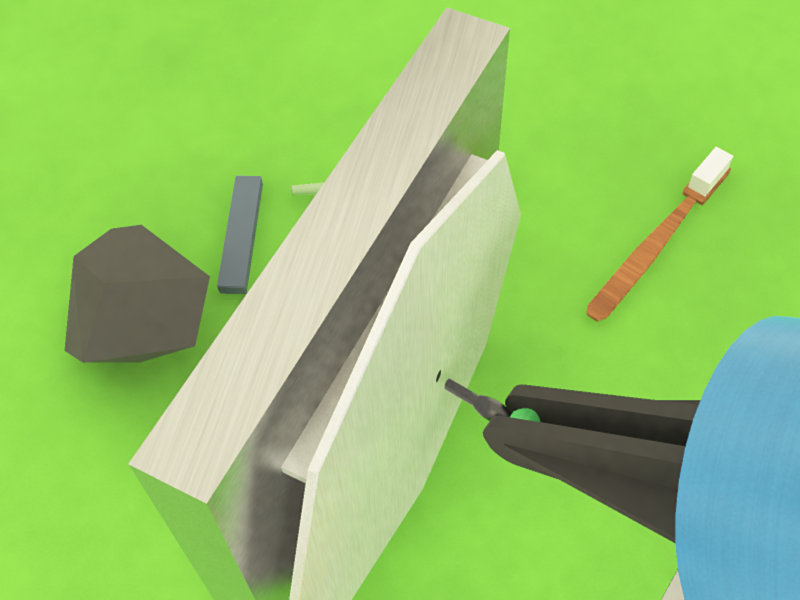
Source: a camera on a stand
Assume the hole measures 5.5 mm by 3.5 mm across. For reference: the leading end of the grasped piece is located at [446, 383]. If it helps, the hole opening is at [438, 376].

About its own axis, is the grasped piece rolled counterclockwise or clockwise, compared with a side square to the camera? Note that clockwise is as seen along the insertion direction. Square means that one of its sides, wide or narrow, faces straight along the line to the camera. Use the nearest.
Clockwise
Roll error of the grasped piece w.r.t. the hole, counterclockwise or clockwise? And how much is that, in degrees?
Hard to tell from this view: somewhere between 18° clockwise and 13° counterclockwise. I'd look again from closer, or from another side.
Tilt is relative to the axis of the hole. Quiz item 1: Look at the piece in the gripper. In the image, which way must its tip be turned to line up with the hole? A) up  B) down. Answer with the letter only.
B
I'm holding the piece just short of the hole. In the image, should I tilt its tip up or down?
Down
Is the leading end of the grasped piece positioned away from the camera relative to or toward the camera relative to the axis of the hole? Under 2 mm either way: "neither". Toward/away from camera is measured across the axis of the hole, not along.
neither
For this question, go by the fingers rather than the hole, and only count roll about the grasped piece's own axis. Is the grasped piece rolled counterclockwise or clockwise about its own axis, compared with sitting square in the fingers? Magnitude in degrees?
Unclear from this view: somewhere between 12° clockwise and 18° counterclockwise. I'd look again from closer, or from another side.
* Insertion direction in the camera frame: [-0.89, -0.37, 0.26]
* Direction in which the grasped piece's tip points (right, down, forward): [-0.82, -0.46, 0.33]
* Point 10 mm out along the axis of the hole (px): [466, 388]
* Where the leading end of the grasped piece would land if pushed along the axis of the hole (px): [436, 379]
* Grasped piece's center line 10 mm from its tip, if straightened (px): [475, 395]
